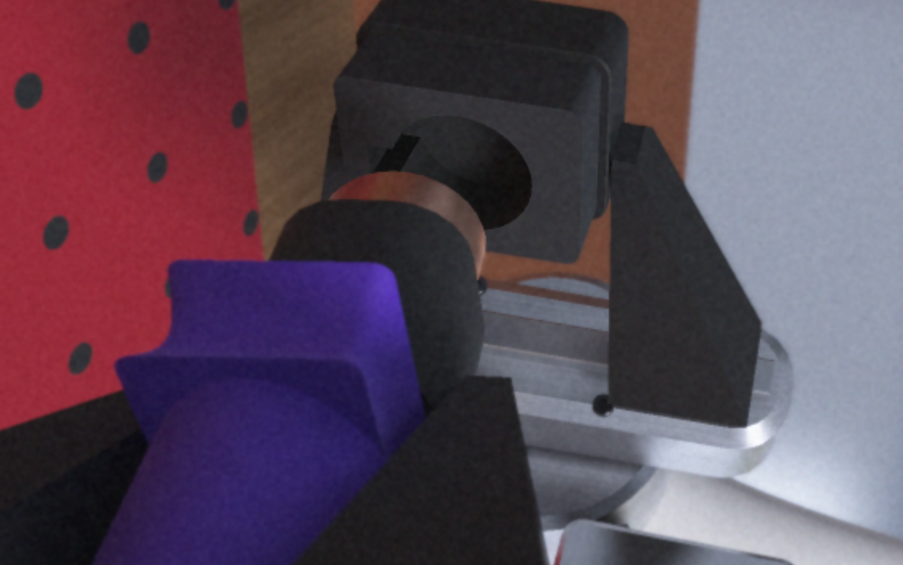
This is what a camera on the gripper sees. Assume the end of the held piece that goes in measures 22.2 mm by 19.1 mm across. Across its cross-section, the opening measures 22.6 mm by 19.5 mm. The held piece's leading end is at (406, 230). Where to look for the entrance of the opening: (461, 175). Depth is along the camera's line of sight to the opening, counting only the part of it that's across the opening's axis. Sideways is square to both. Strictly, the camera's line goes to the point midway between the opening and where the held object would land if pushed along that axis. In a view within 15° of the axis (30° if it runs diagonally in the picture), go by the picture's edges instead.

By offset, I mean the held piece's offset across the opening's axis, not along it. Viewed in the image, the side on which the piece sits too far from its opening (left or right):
Left
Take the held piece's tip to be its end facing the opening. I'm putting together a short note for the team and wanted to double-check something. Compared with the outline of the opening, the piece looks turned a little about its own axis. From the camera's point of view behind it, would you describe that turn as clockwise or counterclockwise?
Counterclockwise
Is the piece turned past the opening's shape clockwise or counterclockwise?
counterclockwise
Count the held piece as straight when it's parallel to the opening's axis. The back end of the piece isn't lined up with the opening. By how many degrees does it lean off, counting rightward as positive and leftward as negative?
+6.9°
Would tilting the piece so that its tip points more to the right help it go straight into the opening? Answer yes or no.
yes
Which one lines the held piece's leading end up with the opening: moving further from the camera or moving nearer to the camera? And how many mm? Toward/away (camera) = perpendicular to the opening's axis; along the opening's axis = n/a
Further, 5 mm
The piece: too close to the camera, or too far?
Too close
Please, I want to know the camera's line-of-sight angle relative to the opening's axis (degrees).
42.2°
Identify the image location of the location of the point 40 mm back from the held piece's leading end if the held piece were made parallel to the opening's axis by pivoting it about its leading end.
(254, 509)
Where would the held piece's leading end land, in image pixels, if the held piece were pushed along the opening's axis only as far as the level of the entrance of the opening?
(456, 138)
